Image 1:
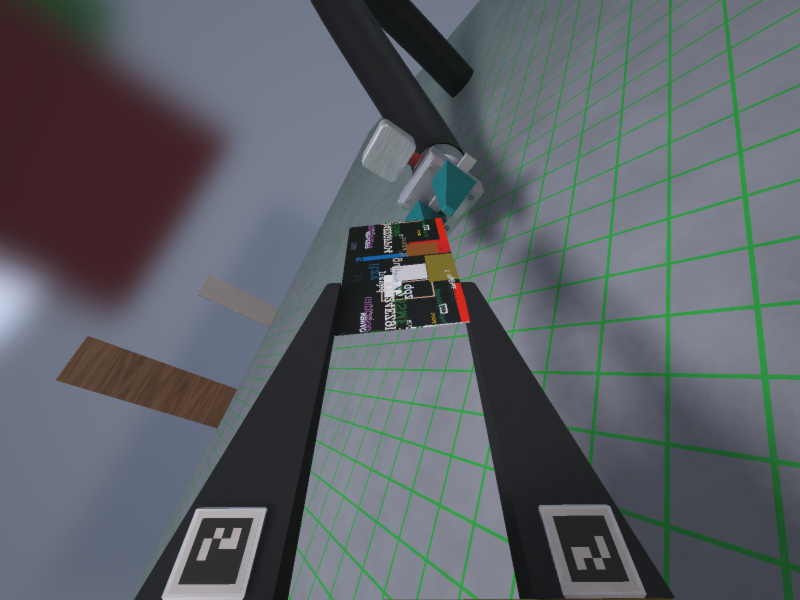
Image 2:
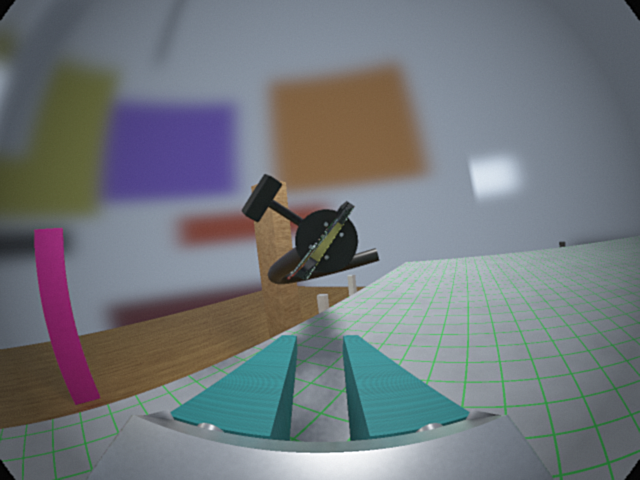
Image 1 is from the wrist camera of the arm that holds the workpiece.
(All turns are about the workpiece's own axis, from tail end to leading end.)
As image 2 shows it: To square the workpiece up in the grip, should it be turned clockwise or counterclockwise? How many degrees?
5° counterclockwise
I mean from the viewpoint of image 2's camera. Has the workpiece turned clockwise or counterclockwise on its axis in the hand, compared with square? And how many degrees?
5° clockwise
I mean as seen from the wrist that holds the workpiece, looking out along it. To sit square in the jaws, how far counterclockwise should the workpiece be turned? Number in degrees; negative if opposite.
-5
